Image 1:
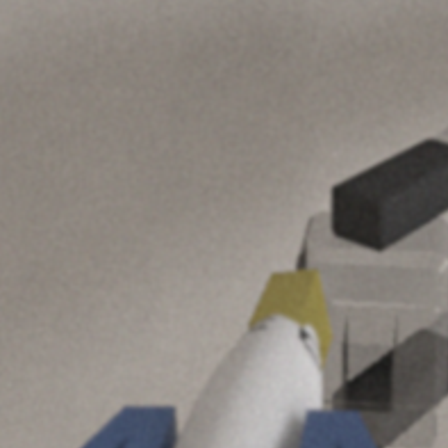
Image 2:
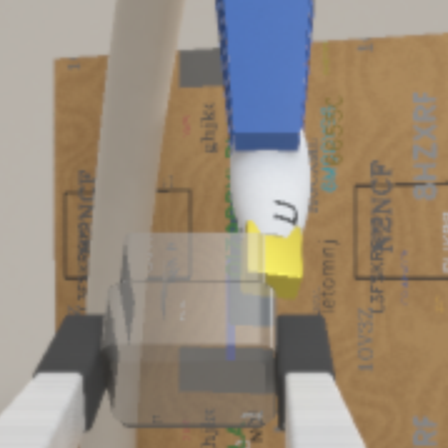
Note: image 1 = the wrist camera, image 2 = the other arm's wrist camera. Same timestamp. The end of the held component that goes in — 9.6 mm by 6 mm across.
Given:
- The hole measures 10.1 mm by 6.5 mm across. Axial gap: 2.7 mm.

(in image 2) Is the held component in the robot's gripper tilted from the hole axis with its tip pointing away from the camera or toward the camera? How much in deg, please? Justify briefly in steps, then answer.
Tip at [271, 285]
30 mm back along its center line: [270, 167]
If it were straight, that would be at [270, 160]
The difference has a component of 6.5 px away from the camera
At about 3.88 px/mm, that's 6.5 / 3.88 = 1.7 mm
Its rear end leans asin(1.7 / 30) = 3° that way, so its tip points toward the camera
Final answer: 3° toward
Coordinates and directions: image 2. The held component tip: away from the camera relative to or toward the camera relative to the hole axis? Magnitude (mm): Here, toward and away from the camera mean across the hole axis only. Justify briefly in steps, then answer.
Image 2: tip at [271, 285], hole at [197, 268]
Image 1: tip at [302, 304], hole at [367, 378]
Let g be the gap along the axis, d the offset away from image 2's camera, and s the offset to the right in image 2
s ≈ 12.1 mm
In image 2 it looks -2.2 mm out along the axis: 0.77 g - 0.64 d + 0.03 s = -2.2
In image 1 it looks -8.9 mm across the axis (right is positive): -0.99 d - 0.14 s = -8.9
Solving: g = 2.7 mm, d = 7.3 mm
Final answer: 7.3 mm away
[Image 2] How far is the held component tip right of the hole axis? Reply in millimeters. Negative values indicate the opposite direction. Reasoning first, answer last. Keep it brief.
Tip at [271, 285], hole at [197, 268]
Gap along the axis ≈ 2.7 mm
Pushed straight in, it lands at [271, 298]
Its miss has a component of 74.8 px right
Scale that way ≈ 6.17 px/mm
Offset = 74.8 / 6.17 = 12.1 mm
Final answer: 12.1
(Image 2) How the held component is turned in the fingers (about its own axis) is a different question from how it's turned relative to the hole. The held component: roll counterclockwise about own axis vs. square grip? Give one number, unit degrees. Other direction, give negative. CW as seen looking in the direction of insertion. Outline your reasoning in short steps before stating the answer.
Across its tip, its midline runs from [244, 282] to [298, 288]
Square in the fingers, that would run from [244, 285] to [298, 285]
So it's rolled about 10° counterclockwise
Final answer: 10
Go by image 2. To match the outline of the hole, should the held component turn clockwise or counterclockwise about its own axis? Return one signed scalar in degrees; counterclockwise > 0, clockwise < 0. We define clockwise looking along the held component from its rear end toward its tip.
-10
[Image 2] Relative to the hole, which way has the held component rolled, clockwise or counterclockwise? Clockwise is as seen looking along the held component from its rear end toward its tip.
Counterclockwise
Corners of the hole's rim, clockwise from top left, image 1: [341, 342], [393, 345], [391, 412], [341, 410]
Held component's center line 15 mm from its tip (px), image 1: [276, 375]
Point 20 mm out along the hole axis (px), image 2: [202, 179]
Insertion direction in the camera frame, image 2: [0.00, 0.77, -0.64]
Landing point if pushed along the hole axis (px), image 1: [305, 292]
